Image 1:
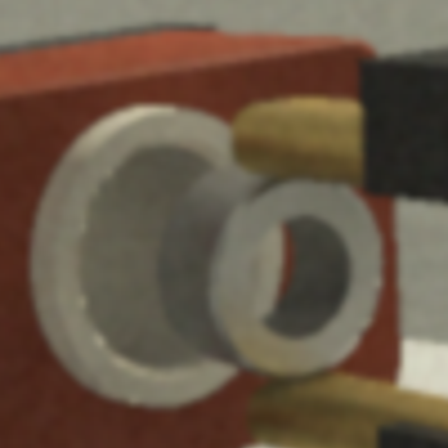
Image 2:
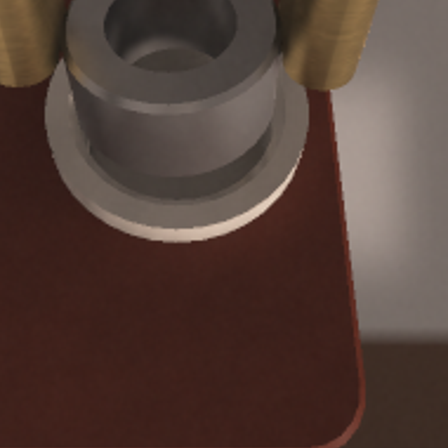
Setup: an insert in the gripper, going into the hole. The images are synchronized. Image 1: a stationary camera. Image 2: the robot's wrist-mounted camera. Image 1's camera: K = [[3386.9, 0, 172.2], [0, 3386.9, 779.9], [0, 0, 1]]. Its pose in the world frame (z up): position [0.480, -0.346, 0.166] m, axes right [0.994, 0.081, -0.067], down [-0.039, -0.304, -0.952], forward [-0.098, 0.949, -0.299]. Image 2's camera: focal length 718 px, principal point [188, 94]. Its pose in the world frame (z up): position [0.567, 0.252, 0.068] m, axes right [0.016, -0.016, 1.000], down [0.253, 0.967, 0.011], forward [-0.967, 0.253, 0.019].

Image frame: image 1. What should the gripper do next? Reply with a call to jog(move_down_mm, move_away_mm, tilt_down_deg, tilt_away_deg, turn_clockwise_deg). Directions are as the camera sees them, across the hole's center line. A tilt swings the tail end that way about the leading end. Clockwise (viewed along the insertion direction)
jog(0.8, -5.6, -5, 7, 0)
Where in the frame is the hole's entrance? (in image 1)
[171, 258]
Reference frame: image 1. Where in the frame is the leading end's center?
[243, 262]
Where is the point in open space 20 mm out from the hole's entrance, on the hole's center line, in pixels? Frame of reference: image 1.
[240, 266]
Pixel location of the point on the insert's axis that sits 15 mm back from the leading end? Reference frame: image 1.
[288, 274]
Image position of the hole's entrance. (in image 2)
[177, 103]
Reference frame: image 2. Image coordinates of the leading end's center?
[175, 92]
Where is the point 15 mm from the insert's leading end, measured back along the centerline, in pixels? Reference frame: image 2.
[171, 38]
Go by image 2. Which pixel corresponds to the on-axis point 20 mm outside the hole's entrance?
[178, 50]
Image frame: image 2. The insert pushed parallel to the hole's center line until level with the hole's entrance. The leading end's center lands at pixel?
[174, 127]
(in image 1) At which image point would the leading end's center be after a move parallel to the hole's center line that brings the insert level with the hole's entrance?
[194, 257]
